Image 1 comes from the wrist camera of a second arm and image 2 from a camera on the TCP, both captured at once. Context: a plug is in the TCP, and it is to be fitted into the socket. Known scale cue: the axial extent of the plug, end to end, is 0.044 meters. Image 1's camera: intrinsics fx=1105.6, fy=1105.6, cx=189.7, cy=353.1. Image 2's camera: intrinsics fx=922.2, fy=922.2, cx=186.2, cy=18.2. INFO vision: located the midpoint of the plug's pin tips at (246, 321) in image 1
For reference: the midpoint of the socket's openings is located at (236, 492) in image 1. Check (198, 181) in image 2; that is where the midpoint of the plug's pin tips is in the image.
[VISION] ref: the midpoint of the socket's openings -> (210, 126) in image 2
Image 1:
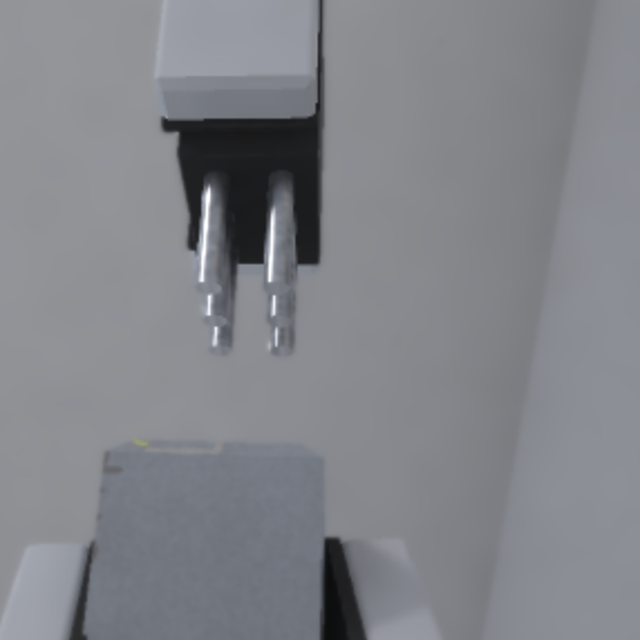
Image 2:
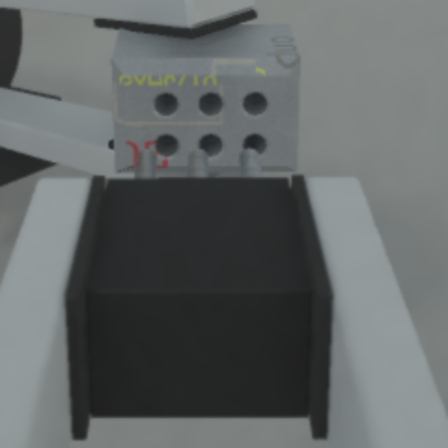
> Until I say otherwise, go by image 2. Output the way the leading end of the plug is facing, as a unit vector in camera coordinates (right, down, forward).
[0.01, -0.28, 0.96]
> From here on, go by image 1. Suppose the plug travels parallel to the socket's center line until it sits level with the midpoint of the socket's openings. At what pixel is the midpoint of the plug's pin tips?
(237, 485)
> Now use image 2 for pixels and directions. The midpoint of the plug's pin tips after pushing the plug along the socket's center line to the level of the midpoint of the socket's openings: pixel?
(197, 127)
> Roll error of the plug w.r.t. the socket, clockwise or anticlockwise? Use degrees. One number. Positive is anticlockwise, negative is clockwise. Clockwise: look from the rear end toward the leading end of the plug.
0.0
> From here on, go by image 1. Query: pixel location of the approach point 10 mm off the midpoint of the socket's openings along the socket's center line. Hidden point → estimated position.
(241, 414)
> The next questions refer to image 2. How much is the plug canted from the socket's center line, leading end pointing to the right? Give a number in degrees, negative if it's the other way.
0.0
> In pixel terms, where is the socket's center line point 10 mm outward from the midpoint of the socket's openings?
(211, 149)
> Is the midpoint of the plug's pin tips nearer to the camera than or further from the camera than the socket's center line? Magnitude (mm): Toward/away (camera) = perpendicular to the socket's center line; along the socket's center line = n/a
0.2 mm further
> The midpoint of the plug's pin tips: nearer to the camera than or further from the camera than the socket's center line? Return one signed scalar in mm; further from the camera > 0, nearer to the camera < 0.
0.2
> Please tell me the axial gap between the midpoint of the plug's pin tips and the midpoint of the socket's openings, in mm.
21.5
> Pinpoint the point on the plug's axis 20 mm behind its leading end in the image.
(198, 247)
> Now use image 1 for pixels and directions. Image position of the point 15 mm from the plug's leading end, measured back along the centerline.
(253, 219)
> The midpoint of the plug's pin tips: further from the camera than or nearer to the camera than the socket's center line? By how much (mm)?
2.3 mm nearer
